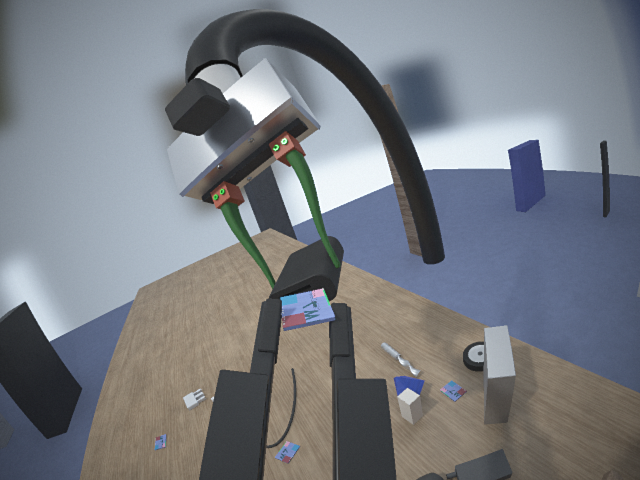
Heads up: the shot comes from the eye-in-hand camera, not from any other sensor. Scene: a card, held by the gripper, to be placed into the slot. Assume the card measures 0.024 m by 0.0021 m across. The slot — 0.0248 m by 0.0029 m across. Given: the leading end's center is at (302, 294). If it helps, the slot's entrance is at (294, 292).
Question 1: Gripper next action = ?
Tilt the card's back end 13 degrees to the left and 15 degrees further from the camera, pivoting on its leading end. Turn it 22 degrees anticlockwise, as seen from its back end. Shift the card 4.6 mm to the left and 19.8 mm further from the camera. Then guide it straight in.
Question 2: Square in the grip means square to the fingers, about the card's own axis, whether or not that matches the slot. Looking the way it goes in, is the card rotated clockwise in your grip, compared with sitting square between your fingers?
No
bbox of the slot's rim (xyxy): [278, 284, 311, 300]
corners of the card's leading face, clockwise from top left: (280, 297), (323, 288), (324, 291), (281, 300)
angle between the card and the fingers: 25 degrees
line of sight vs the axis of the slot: 37 degrees
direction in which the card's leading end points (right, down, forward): [-0.14, -0.26, 0.95]
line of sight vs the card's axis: 26 degrees
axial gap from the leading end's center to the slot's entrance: 25.2 mm
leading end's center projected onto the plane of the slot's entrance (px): (310, 271)
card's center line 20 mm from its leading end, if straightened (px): (294, 317)
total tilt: 20 degrees
